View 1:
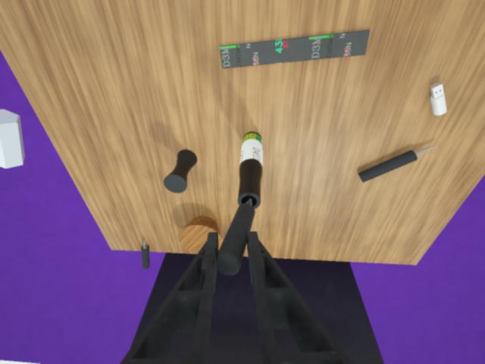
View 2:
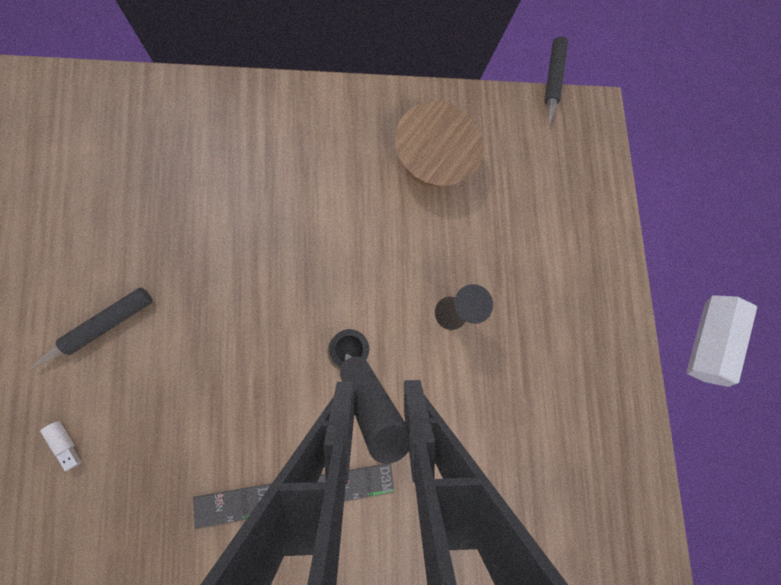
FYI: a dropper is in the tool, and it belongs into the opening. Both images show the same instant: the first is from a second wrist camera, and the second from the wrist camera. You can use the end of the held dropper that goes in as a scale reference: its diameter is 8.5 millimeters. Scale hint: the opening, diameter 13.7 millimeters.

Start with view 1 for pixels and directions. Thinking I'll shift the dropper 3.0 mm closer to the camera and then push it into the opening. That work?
Not yet. That move goes the wrong way. Tilt the dropper's tail end 7° right and 18° farther from the camera, pivoting on its tip. Move the dropper 3.0 mm farther from the camera. Then push it straight in.

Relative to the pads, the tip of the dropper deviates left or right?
right

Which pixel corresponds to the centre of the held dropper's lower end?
(250, 199)

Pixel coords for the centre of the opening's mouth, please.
(249, 201)

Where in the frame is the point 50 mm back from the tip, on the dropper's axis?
(239, 229)

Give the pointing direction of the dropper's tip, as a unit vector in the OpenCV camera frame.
[0.18, -0.31, 0.93]

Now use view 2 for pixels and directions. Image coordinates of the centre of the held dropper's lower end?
(347, 355)

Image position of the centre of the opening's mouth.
(349, 349)

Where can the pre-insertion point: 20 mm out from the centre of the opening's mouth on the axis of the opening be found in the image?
(350, 347)

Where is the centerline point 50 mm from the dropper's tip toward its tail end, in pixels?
(366, 395)

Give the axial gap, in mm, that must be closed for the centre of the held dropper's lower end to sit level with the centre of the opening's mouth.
0.4 mm

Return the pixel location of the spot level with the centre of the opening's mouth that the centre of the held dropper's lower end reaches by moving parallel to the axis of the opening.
(347, 355)

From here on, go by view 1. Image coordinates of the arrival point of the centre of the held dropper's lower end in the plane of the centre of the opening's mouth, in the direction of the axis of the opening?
(250, 199)

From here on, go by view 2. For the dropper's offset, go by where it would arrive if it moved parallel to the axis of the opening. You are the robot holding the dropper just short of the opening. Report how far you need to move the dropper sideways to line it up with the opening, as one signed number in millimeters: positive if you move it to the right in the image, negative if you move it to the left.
+1.1 mm

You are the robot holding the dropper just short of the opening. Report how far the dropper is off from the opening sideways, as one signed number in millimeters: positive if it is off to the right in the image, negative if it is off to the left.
-1.1 mm
